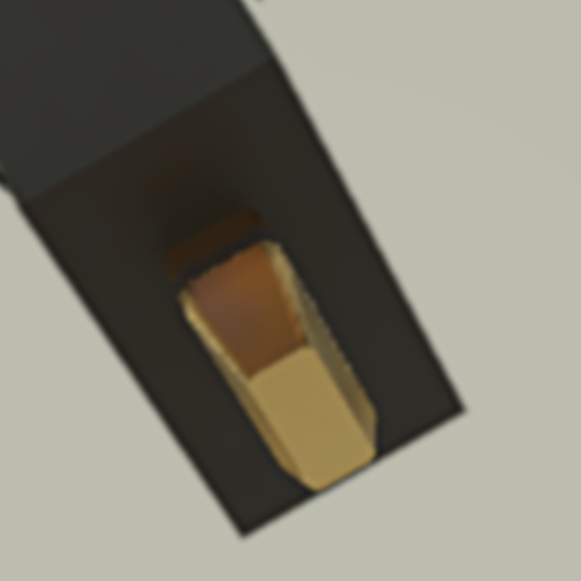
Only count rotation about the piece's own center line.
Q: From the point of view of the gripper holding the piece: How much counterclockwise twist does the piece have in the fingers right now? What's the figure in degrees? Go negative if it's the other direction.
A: 18

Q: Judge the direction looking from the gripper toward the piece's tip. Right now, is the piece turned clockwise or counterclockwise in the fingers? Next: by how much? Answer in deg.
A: 18 degrees counterclockwise
